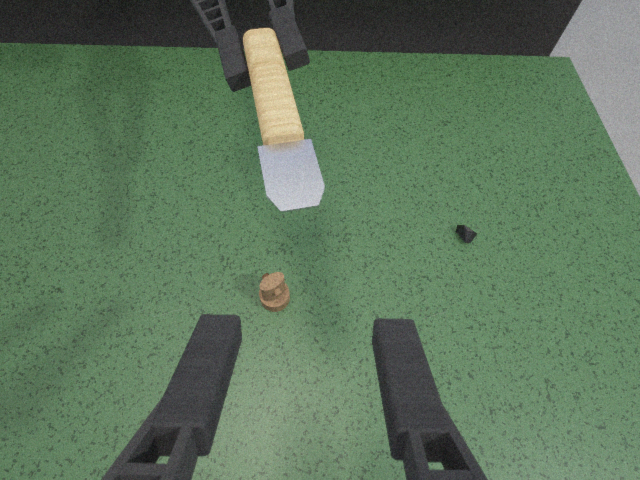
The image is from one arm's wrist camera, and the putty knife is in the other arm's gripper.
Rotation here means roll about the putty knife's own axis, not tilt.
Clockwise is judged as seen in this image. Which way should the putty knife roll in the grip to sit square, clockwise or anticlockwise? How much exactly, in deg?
anticlockwise, 13°
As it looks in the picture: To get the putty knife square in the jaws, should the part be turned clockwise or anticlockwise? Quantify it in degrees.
anticlockwise, 13°
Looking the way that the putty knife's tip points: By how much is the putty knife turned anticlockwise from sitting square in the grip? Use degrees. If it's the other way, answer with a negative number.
13
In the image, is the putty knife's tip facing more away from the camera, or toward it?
toward
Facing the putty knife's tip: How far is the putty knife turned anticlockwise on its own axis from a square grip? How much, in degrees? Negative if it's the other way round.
-13
